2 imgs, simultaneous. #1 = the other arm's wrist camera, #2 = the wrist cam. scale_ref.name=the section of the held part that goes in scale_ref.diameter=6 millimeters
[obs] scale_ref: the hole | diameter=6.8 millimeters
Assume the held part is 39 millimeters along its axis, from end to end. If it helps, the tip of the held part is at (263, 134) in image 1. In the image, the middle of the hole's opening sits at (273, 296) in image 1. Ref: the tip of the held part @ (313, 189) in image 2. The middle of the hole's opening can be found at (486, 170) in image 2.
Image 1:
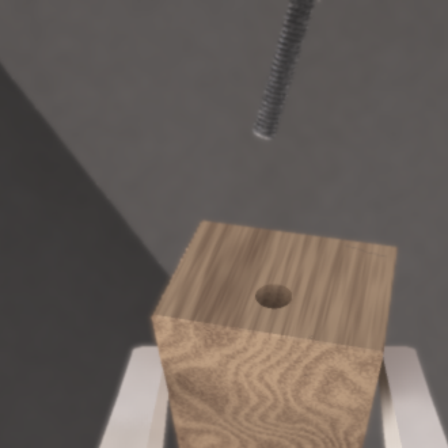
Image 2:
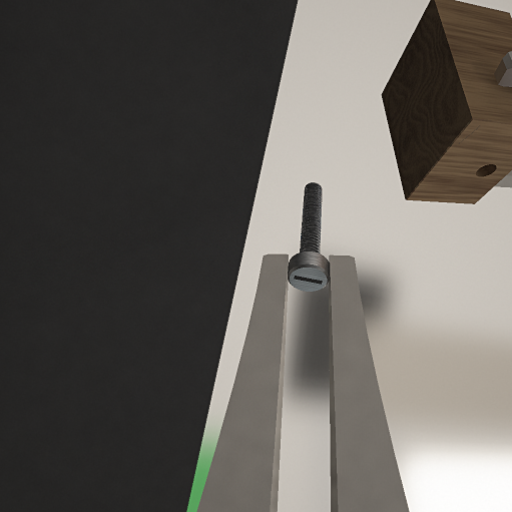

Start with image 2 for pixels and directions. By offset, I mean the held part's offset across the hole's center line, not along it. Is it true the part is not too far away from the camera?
Yes
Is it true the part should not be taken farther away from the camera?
No
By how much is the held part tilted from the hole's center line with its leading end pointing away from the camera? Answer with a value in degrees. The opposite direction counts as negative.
19
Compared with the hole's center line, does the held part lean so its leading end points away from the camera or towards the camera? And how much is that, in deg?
away, 19°
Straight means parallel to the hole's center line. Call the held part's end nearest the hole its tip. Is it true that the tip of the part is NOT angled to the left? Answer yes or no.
yes
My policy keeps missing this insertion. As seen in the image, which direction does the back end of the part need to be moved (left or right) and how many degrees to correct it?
Right, 3 degrees
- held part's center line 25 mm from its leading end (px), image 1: (296, 20)
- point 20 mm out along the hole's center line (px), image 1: (274, 197)
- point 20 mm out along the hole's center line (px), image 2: (502, 222)
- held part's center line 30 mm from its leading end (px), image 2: (309, 256)
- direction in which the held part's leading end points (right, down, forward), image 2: [0.03, -0.78, 0.62]
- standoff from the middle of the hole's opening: 0.001 m
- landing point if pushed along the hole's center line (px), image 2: (312, 186)
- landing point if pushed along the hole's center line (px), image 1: (263, 139)
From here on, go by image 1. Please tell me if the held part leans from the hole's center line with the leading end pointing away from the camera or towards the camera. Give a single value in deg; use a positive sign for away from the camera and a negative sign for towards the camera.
-10
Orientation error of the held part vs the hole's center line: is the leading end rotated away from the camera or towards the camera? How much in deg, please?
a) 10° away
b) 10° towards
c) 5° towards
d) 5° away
b
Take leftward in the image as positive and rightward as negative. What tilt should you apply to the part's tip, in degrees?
-17°
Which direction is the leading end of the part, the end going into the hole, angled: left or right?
left
